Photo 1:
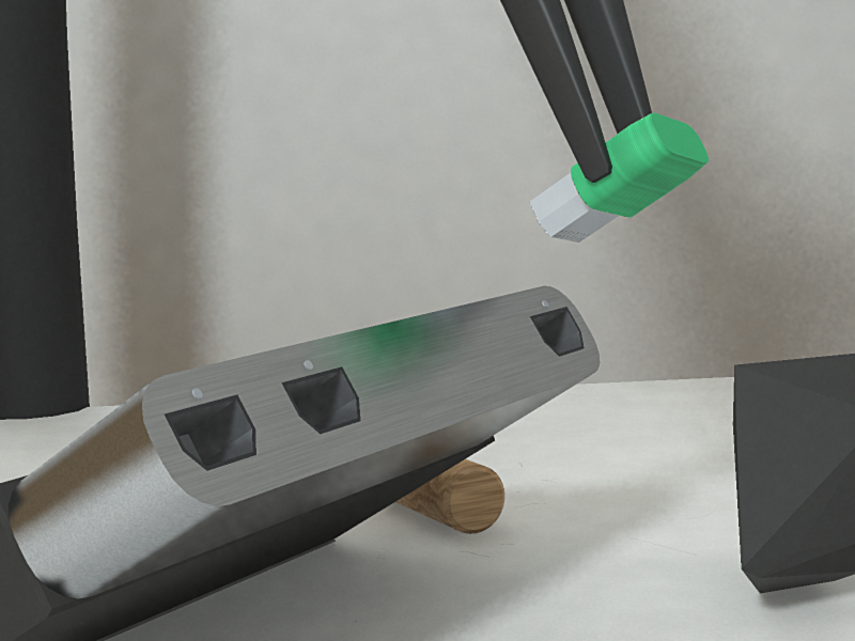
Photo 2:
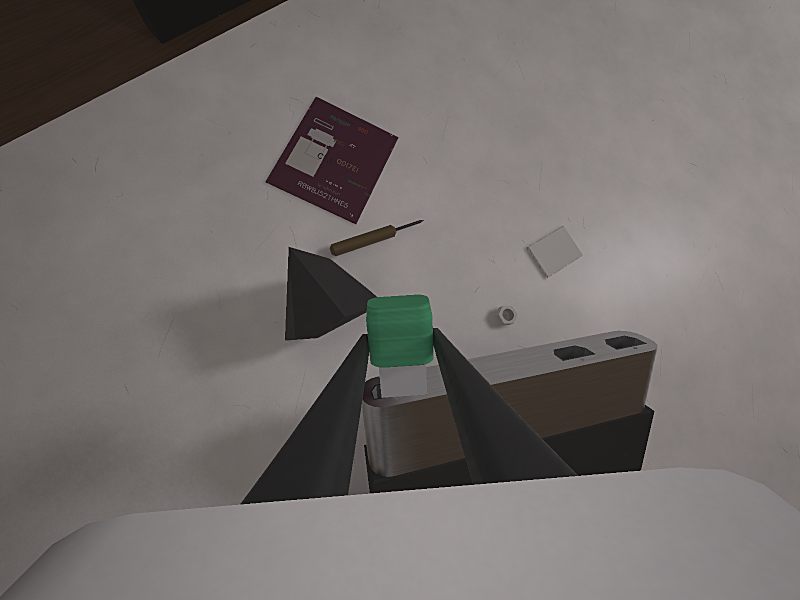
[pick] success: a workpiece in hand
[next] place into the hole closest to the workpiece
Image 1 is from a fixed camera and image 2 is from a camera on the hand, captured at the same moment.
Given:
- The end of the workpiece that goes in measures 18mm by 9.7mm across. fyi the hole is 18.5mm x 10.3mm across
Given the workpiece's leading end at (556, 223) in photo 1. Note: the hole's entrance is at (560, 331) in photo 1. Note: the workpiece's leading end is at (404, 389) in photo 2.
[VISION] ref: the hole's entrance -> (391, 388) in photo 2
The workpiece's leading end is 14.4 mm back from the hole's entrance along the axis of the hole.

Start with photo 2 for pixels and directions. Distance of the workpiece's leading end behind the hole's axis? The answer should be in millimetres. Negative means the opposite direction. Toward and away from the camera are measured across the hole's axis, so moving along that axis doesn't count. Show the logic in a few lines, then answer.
Photo 2: leading end at (404, 389), hole at (391, 388)
Photo 1: leading end at (556, 223), hole at (560, 331)
Let g be the gap along the axis, d the offset away from photo 2's camera, and s the offset to the right in photo 2
s ≈ 5.5 mm
In photo 2 it looks -0.7 mm out along the axis: 0.83 g + 0.56 d - 0.01 s = -0.7
In photo 1 it looks -22.8 mm across the axis (down is positive): 0.94 d - 0.33 s = -22.8
Solving: g = 14.3 mm, d = -22.3 mm
=> -22.3

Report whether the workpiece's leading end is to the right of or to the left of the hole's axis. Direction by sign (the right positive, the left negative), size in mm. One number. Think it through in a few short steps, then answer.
Leading end at (404, 389), hole at (391, 388)
Gap along the axis ≈ 14.4 mm
Pushed straight in, it lands at (405, 418)
Its miss has a component of 12.2 px to the right
Scale that way ≈ 2.23 px/mm
Offset = 12.2 / 2.23 = 5.5 mm
=> +5.5

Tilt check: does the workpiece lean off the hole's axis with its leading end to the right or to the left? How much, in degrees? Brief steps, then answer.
Leading end at (404, 389)
30 mm back along its center line: (399, 321)
If it were straight, that would be at (399, 321)
The difference has a component of 0.0 px to the left
At about 2.66 px/mm, that's 0.0 / 2.66 = 0.0 mm
Its tail end leans asin(0.0 / 30) = 0° that way
=> 0°

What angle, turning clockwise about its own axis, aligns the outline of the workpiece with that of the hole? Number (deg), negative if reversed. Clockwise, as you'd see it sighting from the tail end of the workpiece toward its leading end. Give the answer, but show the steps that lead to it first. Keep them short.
Across its leading end, its midline runs from (381, 390) to (426, 387)
Matched to the hole, that would run from (382, 393) to (425, 385)
So it's rolled about 13° clockwise
=> -13

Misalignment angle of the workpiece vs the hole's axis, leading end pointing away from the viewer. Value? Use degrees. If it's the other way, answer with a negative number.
0
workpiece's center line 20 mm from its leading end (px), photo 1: (619, 180)
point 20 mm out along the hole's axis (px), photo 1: (622, 292)
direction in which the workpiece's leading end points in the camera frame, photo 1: [-0.70, 0.48, 0.52]
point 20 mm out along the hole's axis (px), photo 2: (388, 351)
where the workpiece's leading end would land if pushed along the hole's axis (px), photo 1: (514, 253)

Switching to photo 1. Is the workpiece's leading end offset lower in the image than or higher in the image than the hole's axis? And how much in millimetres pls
22.7 mm higher

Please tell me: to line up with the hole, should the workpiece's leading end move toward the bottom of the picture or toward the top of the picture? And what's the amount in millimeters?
22.7 mm down
